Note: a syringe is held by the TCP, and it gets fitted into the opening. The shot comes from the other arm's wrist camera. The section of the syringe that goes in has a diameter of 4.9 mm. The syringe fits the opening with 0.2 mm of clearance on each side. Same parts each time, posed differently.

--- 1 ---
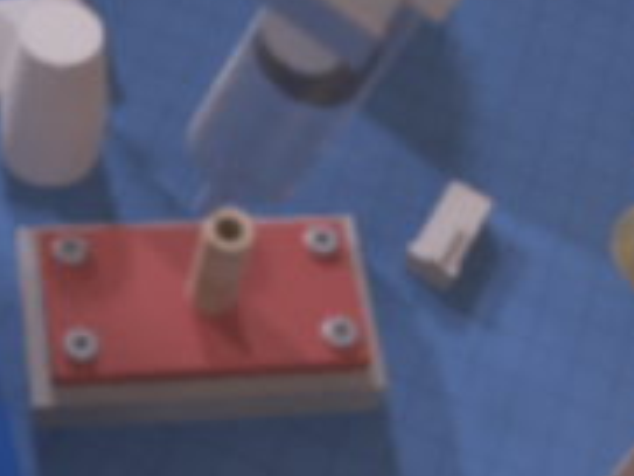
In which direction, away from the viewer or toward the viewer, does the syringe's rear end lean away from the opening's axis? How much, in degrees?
1° toward
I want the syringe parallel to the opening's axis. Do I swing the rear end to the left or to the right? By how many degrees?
11° left
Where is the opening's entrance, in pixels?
[229, 229]
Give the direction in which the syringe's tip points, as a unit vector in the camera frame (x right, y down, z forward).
[-0.24, 0.49, 0.84]
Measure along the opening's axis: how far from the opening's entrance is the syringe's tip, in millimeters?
7.2 mm

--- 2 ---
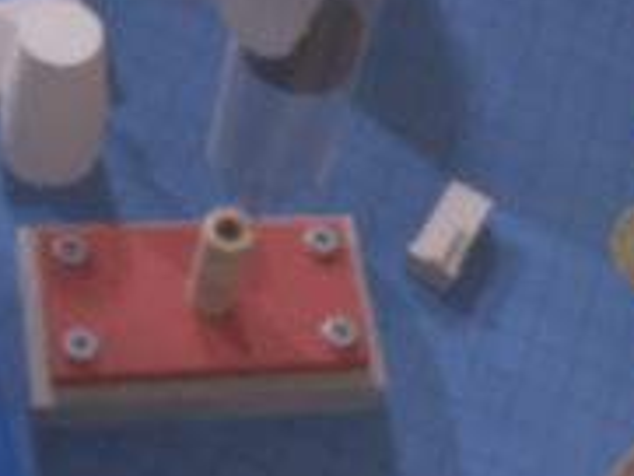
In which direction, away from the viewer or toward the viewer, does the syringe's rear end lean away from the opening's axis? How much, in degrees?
1° away
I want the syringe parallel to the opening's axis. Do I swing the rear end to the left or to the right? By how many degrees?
1° right
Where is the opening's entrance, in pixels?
[229, 229]
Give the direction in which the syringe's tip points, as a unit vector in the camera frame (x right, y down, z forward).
[-0.05, 0.58, 0.81]
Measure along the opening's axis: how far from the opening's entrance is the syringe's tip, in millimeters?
3.0 mm

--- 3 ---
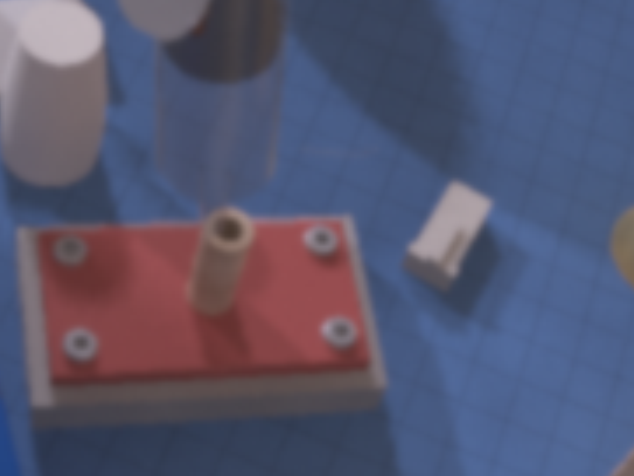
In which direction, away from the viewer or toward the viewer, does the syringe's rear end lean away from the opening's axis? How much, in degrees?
1° away
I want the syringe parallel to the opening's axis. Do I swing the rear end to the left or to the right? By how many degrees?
7° right
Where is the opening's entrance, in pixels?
[229, 229]
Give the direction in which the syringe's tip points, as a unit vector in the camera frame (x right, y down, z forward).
[0.06, 0.61, 0.79]
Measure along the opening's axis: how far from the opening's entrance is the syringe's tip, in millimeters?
4.0 mm

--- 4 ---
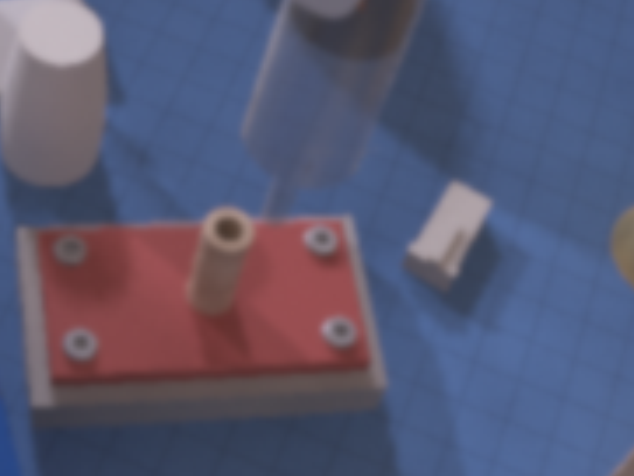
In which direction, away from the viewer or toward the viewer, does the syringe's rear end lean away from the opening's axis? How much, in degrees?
7° away
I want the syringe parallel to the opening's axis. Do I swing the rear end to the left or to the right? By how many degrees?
2° left
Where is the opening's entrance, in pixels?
[229, 229]
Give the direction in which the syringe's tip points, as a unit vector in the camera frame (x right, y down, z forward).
[-0.13, 0.64, 0.75]
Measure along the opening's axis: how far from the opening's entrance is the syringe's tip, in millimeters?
9.1 mm

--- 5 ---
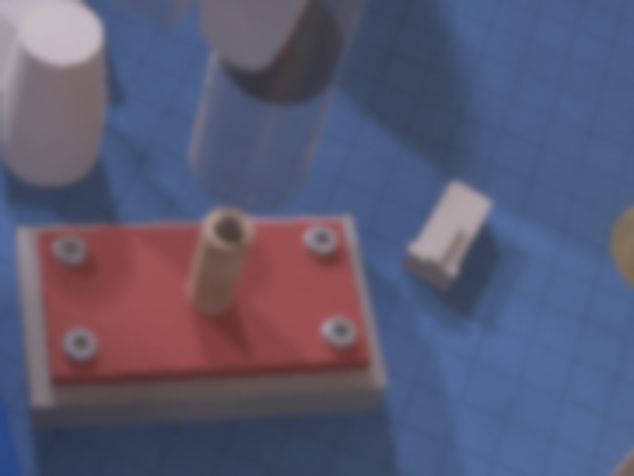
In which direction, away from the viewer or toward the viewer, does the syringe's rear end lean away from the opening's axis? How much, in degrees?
0°
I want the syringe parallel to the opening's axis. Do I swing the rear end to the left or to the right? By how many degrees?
0°
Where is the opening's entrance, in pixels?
[229, 229]
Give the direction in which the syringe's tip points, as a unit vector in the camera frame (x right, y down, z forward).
[-0.06, 0.56, 0.83]
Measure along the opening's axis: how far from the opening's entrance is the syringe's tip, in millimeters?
0.4 mm

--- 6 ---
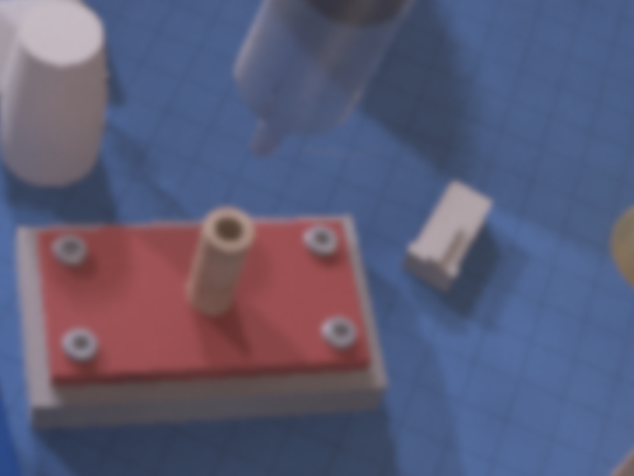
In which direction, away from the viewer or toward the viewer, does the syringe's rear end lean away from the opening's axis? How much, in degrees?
2° toward
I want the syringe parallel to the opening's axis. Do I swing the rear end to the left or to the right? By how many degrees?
6° left
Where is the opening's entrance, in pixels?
[229, 229]
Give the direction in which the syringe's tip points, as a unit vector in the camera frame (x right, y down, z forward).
[-0.15, 0.50, 0.85]
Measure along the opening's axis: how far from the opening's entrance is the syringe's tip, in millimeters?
17.1 mm

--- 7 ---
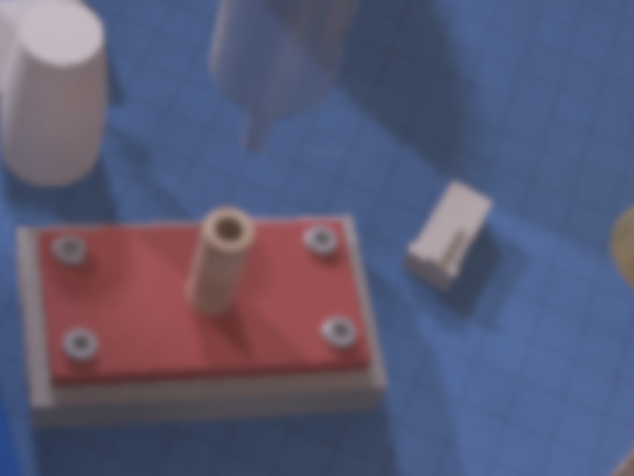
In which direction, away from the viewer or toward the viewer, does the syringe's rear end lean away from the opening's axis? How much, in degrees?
1° away
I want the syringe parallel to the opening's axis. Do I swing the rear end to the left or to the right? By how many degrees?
1° right
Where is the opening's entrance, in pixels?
[229, 229]
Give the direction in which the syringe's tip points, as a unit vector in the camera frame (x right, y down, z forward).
[-0.04, 0.58, 0.81]
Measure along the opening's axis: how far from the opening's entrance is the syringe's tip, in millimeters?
18.8 mm

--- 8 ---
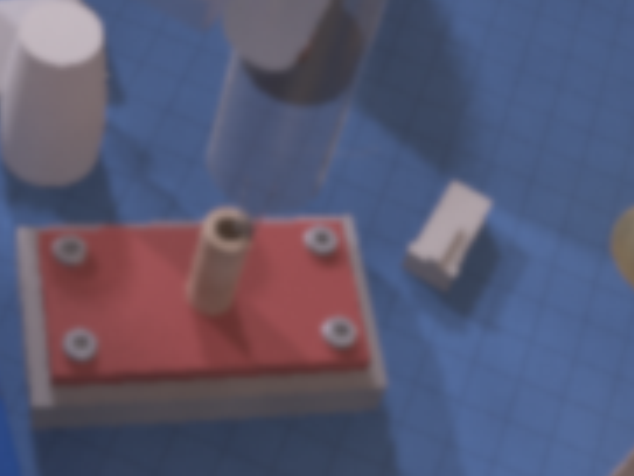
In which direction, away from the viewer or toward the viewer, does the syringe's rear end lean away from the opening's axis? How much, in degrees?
0°
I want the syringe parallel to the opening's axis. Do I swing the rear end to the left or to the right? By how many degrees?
0°
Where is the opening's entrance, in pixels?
[229, 229]
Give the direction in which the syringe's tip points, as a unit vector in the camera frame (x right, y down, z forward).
[-0.06, 0.56, 0.83]
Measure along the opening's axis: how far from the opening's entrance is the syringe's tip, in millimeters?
0.2 mm
